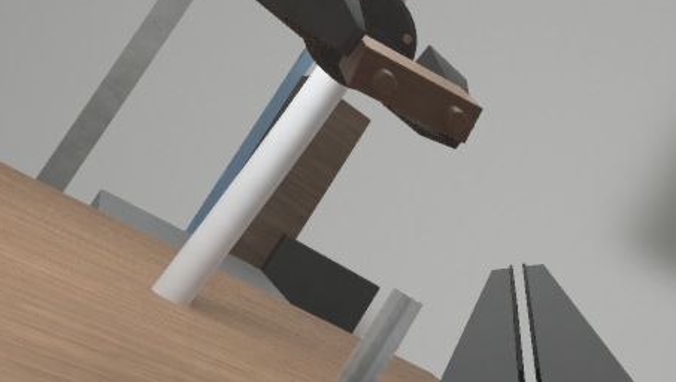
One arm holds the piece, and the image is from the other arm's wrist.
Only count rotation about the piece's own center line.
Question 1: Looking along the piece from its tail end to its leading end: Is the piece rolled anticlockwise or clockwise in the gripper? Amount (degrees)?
clockwise, 14°
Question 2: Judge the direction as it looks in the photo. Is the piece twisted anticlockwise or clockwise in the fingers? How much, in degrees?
anticlockwise, 14°
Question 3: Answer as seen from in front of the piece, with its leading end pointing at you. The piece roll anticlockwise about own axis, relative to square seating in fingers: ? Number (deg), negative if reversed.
14
